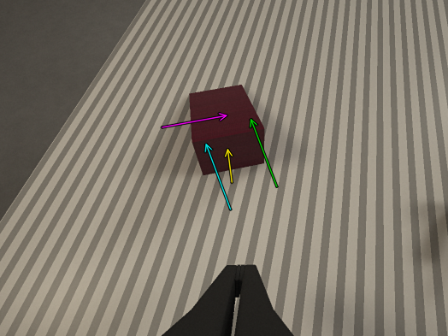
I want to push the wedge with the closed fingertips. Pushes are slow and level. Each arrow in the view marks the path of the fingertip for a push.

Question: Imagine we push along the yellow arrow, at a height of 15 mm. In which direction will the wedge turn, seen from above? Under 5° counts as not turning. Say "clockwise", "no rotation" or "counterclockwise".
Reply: no rotation

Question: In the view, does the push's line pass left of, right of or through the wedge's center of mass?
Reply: Through it

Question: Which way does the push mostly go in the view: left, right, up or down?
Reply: up

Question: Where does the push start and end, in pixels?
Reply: From [231, 182] to [227, 149]
